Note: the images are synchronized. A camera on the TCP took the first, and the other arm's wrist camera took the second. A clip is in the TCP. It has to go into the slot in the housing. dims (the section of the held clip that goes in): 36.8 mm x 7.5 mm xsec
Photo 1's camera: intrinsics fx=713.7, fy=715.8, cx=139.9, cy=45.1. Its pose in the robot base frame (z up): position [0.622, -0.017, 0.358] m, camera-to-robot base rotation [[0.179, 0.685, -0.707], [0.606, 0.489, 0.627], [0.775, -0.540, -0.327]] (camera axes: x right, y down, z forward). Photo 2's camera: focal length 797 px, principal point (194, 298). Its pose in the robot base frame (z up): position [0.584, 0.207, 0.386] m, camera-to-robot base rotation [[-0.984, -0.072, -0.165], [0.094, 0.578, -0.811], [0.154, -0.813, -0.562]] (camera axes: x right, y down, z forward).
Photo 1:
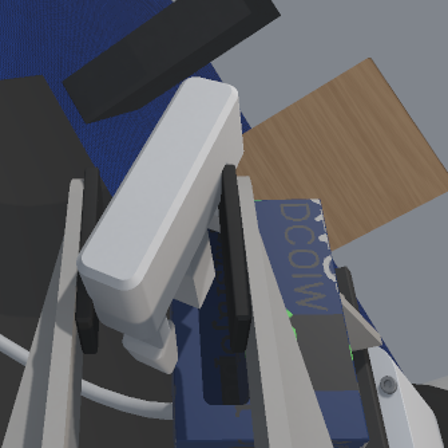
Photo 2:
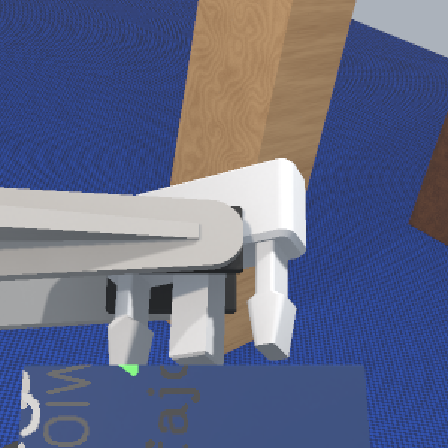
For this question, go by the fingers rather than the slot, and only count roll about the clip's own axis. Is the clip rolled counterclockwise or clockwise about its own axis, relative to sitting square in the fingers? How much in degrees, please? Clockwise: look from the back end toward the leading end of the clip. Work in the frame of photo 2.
clockwise, 27 deg

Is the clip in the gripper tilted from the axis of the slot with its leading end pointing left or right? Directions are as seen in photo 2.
left

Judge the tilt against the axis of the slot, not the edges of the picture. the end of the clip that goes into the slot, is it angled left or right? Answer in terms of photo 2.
left

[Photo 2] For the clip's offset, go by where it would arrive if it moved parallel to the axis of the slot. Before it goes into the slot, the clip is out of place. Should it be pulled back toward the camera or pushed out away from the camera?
Pulled back

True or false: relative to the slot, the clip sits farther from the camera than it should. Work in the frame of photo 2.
True

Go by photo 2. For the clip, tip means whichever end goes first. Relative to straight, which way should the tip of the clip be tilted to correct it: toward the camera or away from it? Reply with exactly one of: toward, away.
away

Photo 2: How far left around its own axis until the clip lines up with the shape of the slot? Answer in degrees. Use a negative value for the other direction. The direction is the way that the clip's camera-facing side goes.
-27

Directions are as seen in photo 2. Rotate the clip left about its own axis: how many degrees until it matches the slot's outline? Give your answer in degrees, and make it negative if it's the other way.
-27
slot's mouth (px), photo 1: (219, 303)
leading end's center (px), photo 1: (190, 286)
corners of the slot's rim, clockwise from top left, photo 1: (193, 220), (232, 219), (250, 404), (203, 405)
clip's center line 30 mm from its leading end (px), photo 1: (169, 194)
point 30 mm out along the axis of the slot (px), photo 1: (227, 224)
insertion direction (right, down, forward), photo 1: [0.03, 0.70, 0.71]
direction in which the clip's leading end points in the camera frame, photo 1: [0.16, 0.72, 0.67]
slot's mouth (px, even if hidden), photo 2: (196, 399)
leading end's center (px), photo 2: (196, 363)
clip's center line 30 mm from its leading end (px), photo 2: (202, 222)
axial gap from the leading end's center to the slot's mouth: 7.9 mm
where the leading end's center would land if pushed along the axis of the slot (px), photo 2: (196, 406)
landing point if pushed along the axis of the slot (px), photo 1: (189, 304)
